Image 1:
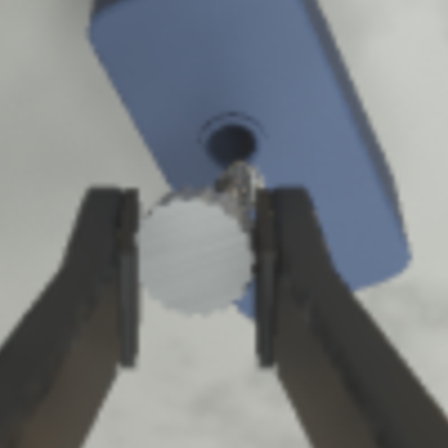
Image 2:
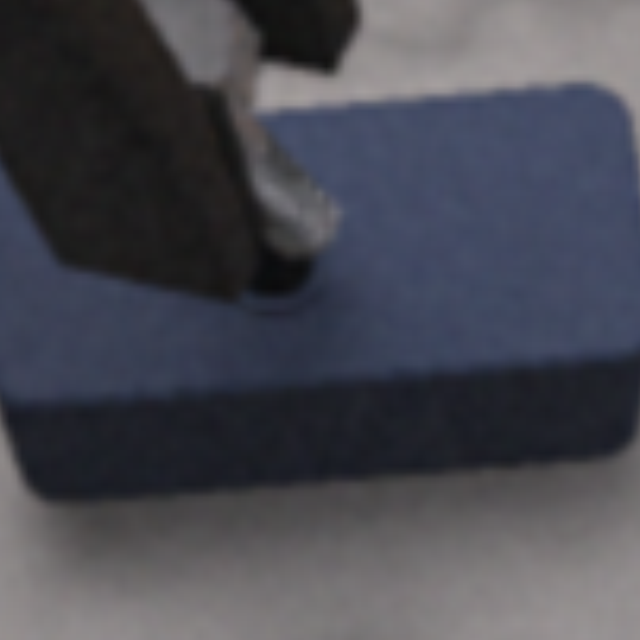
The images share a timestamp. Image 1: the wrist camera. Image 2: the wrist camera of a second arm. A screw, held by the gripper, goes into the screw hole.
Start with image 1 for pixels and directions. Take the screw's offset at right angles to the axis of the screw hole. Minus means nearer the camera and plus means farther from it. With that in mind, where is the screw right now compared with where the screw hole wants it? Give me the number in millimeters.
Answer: +3.7 mm
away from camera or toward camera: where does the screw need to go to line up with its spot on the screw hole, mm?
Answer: toward camera, 3.7 mm
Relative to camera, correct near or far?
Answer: Near
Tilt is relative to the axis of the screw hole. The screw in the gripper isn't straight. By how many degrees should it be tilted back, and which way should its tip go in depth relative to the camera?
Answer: 17°, tip toward the camera
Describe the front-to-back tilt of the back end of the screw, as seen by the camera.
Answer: Leaning toward the camera
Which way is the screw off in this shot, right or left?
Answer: It's off to the right.
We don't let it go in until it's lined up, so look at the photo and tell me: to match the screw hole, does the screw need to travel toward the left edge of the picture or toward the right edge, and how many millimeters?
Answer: Toward the left edge, 1.6 mm
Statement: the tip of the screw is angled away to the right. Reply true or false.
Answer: true
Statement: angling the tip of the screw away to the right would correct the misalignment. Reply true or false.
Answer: false
